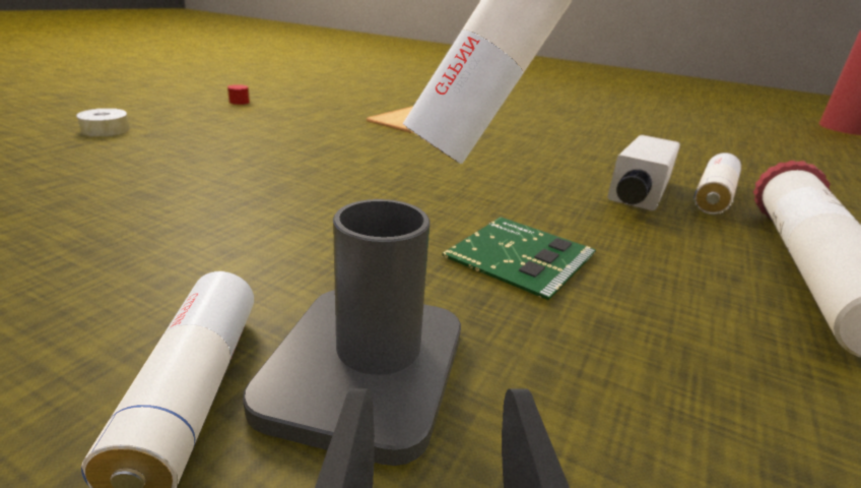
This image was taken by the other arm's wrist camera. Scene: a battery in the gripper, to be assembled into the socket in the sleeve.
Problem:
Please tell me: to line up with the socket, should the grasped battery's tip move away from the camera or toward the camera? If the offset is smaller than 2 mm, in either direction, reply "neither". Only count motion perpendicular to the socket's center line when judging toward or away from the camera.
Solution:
Toward
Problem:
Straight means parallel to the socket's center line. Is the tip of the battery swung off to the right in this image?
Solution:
No.
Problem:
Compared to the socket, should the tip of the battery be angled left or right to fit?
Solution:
Right.
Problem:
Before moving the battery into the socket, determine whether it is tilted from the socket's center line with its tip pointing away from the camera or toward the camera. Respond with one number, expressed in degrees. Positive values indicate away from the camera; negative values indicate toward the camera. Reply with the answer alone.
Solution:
-14.1
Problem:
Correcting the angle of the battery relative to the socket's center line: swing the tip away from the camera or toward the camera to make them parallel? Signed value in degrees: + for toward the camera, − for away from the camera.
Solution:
-14.1
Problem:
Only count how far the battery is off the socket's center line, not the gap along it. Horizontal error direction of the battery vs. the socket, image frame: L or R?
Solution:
R
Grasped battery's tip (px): (432, 144)
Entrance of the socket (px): (382, 217)
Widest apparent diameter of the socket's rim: 84 px
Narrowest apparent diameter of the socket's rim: 36 px
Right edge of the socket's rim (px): (423, 220)
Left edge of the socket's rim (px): (339, 215)
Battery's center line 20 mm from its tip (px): (476, 77)
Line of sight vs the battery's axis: 89.0 deg
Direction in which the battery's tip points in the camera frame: [-0.56, 0.81, 0.18]
